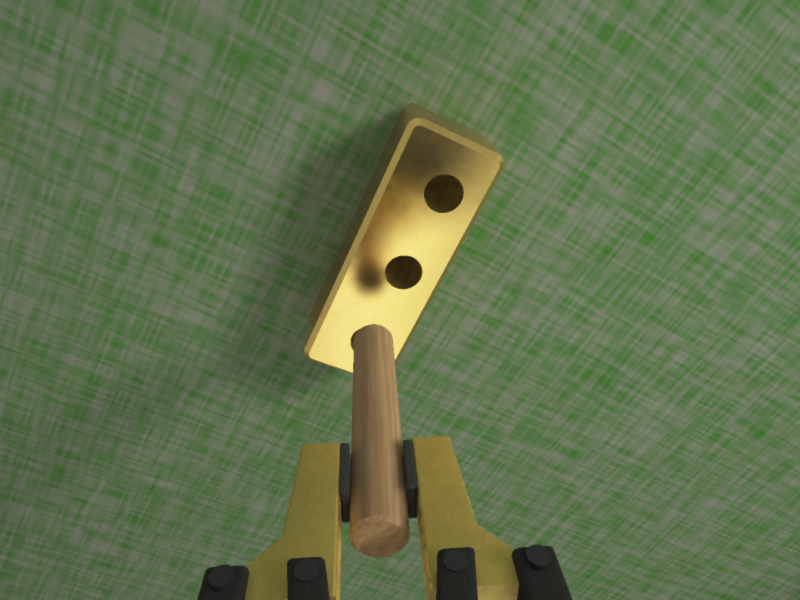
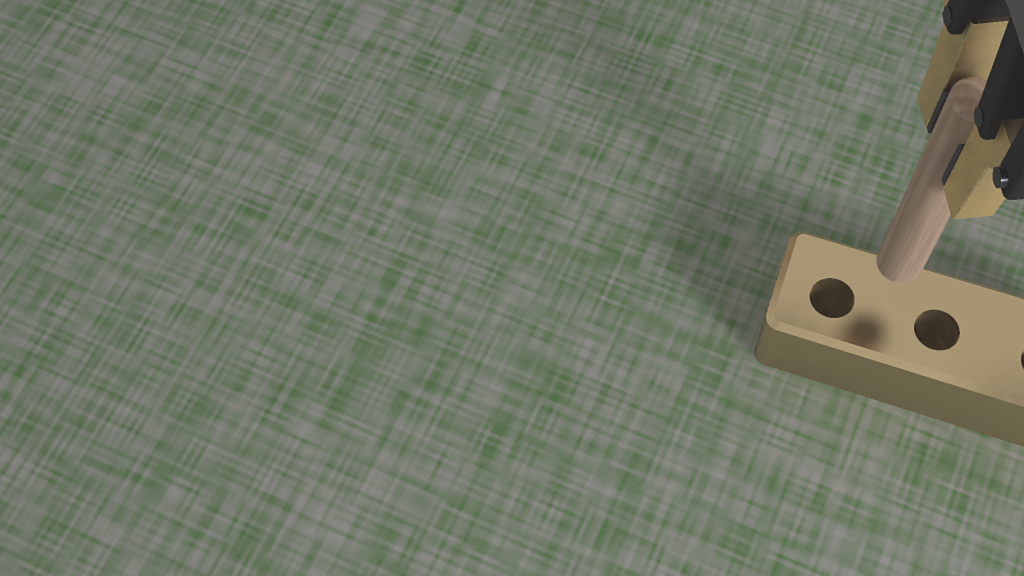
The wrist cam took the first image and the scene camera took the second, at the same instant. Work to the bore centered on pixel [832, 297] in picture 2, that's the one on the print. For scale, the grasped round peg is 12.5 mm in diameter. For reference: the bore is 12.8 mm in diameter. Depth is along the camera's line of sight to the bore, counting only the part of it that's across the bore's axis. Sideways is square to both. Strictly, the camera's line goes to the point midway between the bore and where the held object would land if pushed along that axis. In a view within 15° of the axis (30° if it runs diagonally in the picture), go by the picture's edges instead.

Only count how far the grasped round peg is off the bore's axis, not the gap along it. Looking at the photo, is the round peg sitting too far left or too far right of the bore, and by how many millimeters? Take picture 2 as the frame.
Too far right, 13 mm
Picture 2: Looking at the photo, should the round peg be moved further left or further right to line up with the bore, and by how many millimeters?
Further left, 13 mm
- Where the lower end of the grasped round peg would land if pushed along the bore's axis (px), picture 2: [881, 298]
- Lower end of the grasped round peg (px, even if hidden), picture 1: [373, 339]
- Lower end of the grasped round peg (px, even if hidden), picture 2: [898, 264]
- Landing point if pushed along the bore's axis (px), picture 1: [371, 308]
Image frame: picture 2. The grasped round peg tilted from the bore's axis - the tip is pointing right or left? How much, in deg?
Right, 0.4°
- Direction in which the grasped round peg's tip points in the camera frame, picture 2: [0.01, 0.46, 0.89]
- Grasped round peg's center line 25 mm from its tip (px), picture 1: [374, 386]
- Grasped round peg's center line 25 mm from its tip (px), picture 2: [921, 217]
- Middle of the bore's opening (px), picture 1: [368, 342]
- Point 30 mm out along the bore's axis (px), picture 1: [369, 392]
